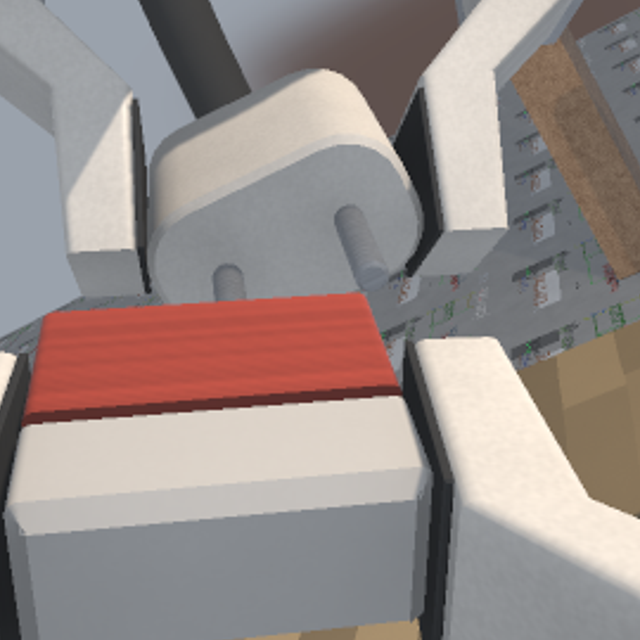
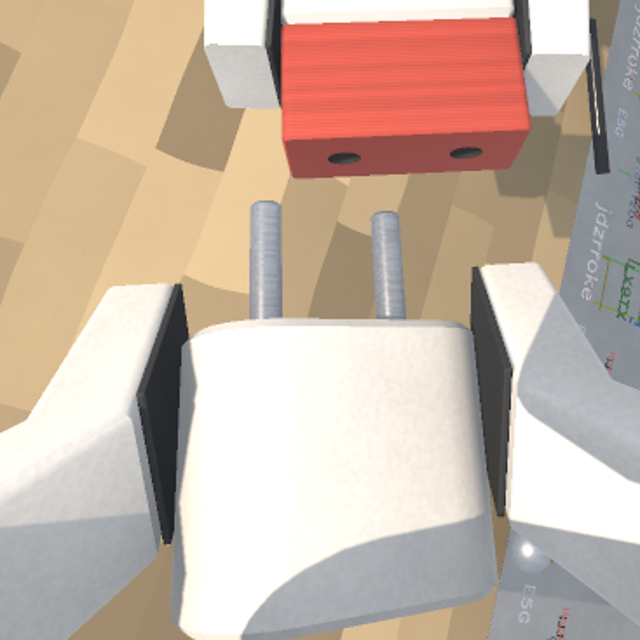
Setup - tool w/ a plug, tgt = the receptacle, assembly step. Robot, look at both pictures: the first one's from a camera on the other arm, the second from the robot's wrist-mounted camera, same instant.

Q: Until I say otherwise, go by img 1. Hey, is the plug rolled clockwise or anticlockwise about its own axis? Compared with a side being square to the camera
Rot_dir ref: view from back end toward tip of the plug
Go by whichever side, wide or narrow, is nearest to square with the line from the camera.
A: Clockwise
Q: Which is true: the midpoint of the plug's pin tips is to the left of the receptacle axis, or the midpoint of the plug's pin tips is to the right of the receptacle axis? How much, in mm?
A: Right, 12.4 mm
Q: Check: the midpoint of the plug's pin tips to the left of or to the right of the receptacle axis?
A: Right
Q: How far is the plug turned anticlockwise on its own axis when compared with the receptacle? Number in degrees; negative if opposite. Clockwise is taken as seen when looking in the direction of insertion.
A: -25
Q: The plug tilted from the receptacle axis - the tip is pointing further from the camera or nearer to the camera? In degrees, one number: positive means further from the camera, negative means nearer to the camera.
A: 0
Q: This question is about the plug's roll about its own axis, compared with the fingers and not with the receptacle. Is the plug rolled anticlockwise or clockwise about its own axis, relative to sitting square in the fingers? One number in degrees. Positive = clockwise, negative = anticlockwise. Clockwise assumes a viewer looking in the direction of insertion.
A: 25
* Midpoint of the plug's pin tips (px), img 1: (304, 311)
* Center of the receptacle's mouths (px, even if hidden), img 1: (209, 366)
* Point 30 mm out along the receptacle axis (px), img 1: (199, 250)
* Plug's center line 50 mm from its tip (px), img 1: (265, 161)
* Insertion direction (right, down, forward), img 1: [0.14, 0.39, -0.91]
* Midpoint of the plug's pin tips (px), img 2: (327, 209)
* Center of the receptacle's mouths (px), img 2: (405, 155)
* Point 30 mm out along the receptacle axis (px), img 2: (420, 355)
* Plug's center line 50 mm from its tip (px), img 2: (340, 599)
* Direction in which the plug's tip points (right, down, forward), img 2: [-0.07, -0.92, 0.38]
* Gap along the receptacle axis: 8.5 mm
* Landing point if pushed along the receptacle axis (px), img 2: (326, 155)
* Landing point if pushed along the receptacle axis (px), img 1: (314, 347)
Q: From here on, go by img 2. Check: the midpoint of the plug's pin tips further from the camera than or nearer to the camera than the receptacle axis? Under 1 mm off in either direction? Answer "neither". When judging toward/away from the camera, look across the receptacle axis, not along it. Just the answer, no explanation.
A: Nearer
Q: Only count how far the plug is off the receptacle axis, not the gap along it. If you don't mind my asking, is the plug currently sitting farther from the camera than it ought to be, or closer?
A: closer
